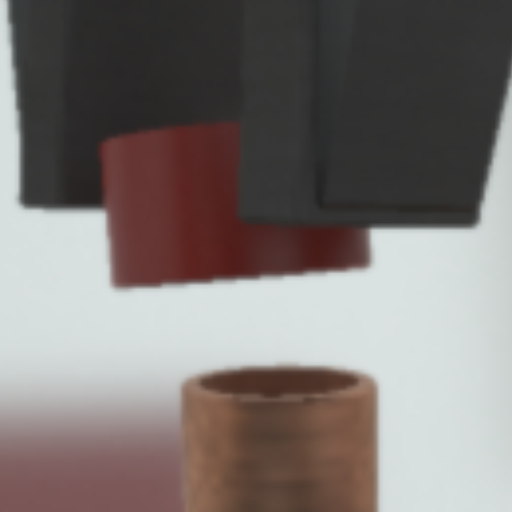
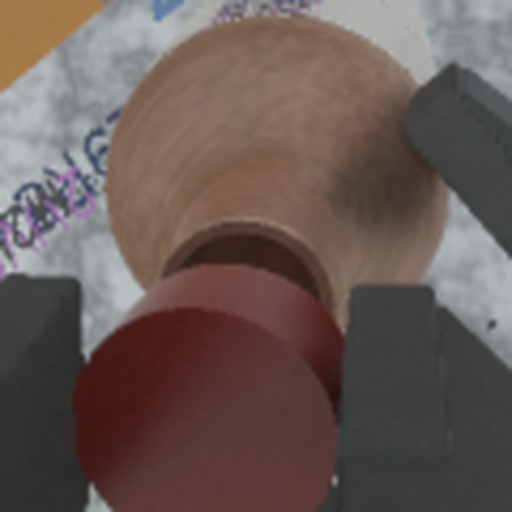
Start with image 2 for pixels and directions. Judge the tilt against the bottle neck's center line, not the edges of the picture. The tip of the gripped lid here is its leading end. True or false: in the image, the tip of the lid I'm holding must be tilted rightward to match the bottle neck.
False

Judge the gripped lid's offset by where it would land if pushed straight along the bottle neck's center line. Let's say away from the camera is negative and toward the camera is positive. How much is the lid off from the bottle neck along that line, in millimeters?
-3.6 mm
